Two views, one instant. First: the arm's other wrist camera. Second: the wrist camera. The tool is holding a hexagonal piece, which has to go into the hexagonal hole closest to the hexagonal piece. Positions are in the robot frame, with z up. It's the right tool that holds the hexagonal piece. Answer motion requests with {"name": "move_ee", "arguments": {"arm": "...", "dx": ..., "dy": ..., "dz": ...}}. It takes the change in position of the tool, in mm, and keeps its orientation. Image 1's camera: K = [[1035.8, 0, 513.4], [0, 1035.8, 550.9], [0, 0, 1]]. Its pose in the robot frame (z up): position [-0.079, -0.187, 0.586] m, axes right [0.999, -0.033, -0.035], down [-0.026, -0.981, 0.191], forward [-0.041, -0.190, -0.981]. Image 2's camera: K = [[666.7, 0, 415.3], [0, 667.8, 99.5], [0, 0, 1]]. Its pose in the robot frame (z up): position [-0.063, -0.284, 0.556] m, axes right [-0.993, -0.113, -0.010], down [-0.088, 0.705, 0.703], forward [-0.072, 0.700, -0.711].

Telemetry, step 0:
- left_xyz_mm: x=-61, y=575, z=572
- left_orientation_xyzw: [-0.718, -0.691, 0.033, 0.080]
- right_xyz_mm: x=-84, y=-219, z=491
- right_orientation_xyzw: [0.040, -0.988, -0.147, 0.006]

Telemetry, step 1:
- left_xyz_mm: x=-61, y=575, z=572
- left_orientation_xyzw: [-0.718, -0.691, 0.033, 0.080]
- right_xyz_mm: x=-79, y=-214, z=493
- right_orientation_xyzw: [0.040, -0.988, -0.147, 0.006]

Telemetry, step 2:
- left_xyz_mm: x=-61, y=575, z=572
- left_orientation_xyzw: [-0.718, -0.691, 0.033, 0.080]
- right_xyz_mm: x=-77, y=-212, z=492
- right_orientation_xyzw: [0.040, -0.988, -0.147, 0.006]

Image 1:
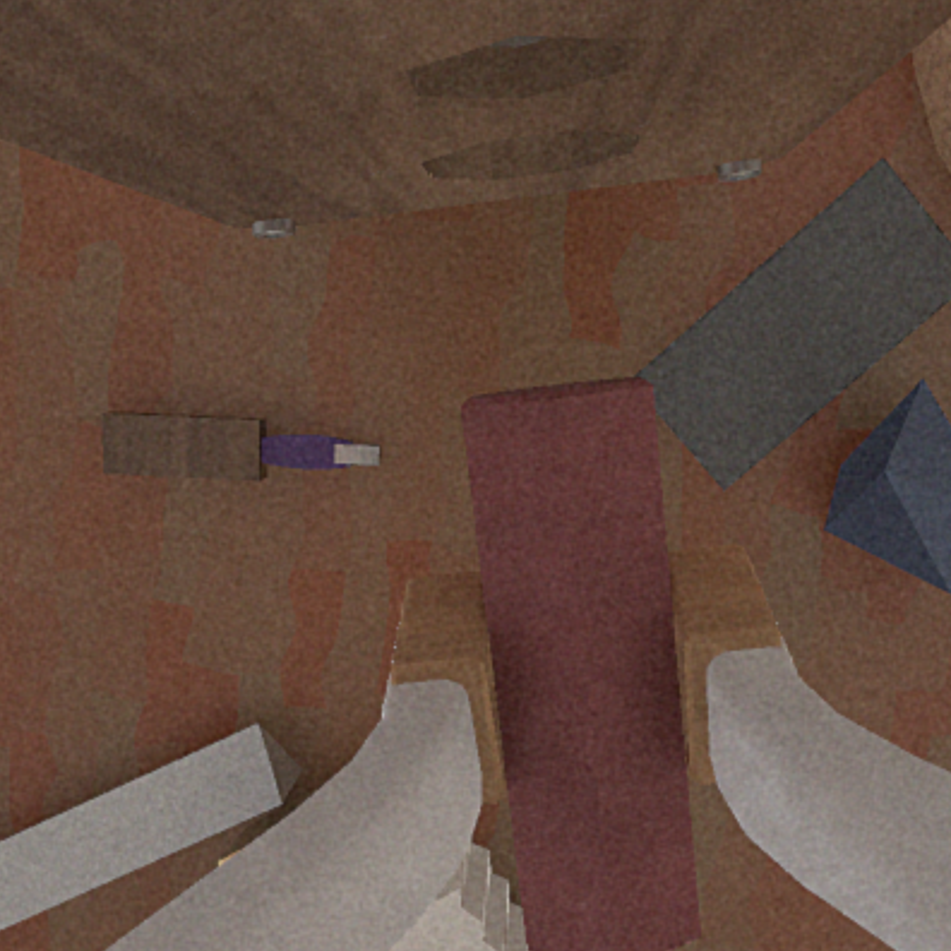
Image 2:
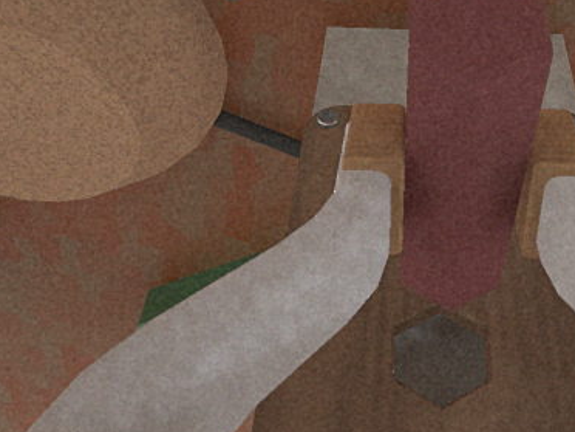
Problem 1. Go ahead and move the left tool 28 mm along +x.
{"name": "move_ee", "arguments": {"arm": "left", "dx": 28, "dy": 0, "dz": 0}}

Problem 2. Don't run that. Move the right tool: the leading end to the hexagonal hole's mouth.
{"name": "move_ee", "arguments": {"arm": "right", "dx": -2, "dy": 24, "dz": 4}}

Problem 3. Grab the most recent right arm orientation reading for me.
[0.040, -0.988, -0.147, 0.006]
